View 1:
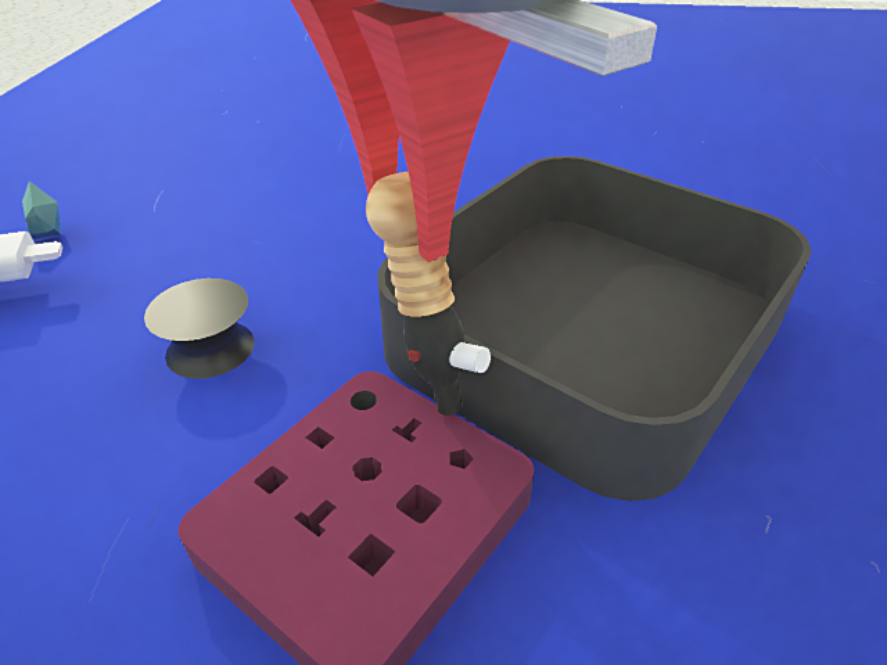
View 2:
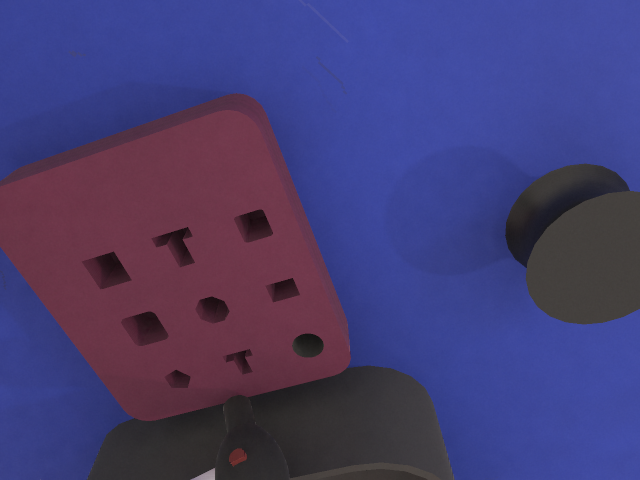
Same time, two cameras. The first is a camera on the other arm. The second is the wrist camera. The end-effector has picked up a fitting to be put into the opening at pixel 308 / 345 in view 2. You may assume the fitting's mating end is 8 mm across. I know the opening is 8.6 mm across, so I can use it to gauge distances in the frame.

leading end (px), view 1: (450,408)
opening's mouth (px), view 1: (363,400)
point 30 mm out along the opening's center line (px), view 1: (354,330)
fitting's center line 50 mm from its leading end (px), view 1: (417,261)
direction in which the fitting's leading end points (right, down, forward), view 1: [0.19, 0.87, 0.46]
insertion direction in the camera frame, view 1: [0.01, 0.76, 0.65]
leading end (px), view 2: (236,405)
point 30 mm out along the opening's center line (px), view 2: (306,438)
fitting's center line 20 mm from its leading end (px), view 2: (249,462)
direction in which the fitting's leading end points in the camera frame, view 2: [-0.29, -0.46, 0.84]
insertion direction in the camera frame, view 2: [-0.01, -0.50, 0.87]
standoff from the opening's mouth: 2.6 mm
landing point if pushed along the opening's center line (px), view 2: (238,398)
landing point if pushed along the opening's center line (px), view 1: (450,413)
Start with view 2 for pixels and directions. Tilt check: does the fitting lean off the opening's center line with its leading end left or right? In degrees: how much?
left, 16.3 deg
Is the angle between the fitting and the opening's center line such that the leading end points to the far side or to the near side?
far side
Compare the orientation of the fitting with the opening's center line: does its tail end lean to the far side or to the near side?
near side
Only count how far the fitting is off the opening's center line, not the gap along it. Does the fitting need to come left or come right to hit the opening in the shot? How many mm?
Right, 18.1 mm
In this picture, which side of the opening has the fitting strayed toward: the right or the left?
It has strayed toward the left.
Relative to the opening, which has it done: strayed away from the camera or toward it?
away
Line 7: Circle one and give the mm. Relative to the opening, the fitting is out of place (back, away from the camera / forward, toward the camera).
Back, away from the camera, 22.1 mm
